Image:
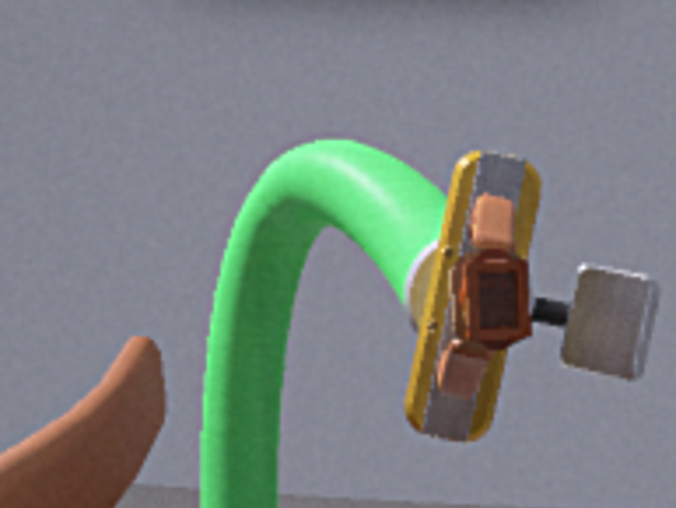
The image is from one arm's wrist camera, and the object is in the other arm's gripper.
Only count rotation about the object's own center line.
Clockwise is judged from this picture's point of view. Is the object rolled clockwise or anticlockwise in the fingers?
anticlockwise
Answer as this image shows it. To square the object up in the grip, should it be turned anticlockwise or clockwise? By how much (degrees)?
15° clockwise
